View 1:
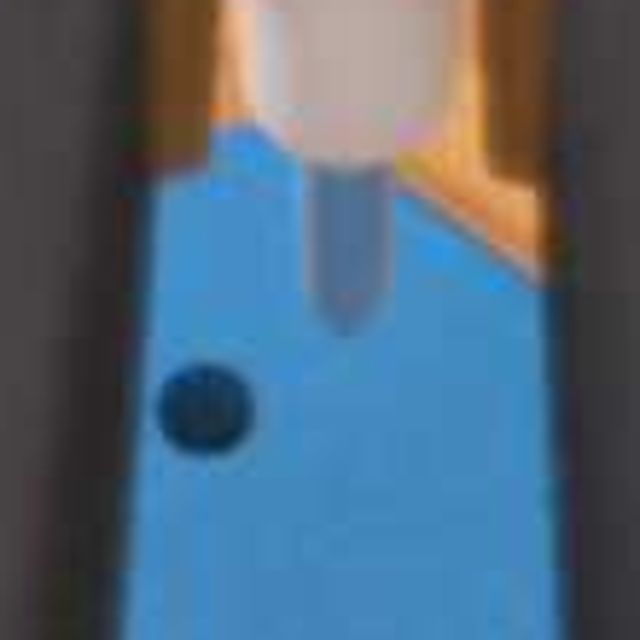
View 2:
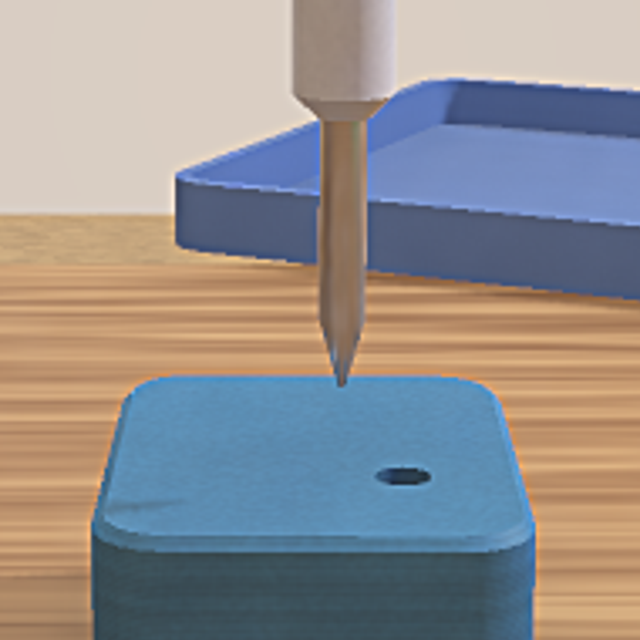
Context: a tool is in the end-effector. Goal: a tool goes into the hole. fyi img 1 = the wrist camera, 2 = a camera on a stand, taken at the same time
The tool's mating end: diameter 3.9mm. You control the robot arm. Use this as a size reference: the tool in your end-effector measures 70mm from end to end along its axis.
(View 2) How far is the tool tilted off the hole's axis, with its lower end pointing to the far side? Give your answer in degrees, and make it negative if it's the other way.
0
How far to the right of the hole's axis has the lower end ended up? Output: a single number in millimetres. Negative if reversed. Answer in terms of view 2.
-5
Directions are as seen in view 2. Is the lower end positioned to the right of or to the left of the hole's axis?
Left
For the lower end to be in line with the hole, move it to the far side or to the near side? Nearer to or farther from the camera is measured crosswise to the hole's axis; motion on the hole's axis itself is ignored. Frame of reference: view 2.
Far side
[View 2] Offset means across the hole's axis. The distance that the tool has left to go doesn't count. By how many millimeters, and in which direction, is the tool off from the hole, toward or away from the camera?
4 mm toward the camera
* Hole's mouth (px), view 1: (206, 409)
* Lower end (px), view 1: (345, 337)
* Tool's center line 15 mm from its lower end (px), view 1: (347, 184)
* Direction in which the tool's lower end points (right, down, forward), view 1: [0.00, 0.57, 0.82]
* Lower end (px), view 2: (341, 387)
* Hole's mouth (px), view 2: (403, 476)
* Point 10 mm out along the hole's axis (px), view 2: (404, 361)
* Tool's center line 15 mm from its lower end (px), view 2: (342, 209)
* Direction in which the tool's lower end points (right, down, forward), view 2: [0.00, 0.99, 0.15]
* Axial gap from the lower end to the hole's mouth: 9 mm
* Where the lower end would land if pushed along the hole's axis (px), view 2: (341, 490)
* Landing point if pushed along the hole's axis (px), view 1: (343, 417)
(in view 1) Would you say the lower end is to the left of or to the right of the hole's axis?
Right
